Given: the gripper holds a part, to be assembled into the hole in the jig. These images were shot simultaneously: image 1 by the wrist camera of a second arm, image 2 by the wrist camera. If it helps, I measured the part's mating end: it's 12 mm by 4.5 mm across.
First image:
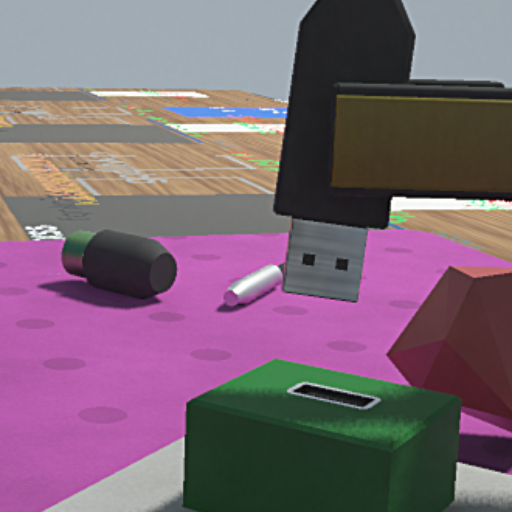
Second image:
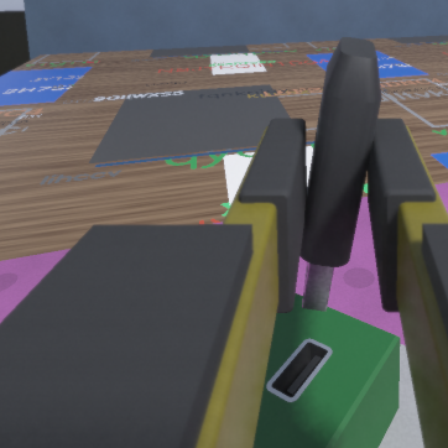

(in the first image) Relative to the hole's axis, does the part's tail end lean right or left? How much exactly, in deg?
Right, 5°

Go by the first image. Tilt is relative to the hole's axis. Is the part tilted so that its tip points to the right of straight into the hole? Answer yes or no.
no

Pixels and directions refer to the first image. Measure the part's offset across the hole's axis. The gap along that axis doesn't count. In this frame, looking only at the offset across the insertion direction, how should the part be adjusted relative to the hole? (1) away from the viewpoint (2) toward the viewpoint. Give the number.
2

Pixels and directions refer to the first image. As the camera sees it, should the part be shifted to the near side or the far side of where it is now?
the near side

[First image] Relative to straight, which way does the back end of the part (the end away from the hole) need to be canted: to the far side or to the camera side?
Camera side

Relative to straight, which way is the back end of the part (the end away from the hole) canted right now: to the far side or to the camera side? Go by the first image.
Far side

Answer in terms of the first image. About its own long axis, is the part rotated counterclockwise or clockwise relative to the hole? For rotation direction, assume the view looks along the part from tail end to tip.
Counterclockwise

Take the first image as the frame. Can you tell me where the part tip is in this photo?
(318, 296)

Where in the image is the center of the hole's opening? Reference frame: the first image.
(333, 395)

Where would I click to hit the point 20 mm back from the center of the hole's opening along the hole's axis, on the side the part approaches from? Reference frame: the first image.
(340, 272)

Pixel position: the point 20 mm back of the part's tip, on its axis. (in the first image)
(336, 172)

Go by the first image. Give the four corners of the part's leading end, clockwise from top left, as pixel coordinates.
(280, 290), (354, 300), (357, 303), (282, 292)

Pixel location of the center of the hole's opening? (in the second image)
(300, 368)

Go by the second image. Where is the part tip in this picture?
(315, 286)

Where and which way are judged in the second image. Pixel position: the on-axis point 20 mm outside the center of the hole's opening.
(298, 274)

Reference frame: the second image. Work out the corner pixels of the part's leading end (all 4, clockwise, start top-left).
(306, 262), (327, 265), (326, 312), (301, 309)

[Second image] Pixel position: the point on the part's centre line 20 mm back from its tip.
(331, 196)

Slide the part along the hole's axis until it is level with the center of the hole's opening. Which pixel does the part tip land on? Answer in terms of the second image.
(316, 356)

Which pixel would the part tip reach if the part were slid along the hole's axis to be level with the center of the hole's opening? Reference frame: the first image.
(313, 389)
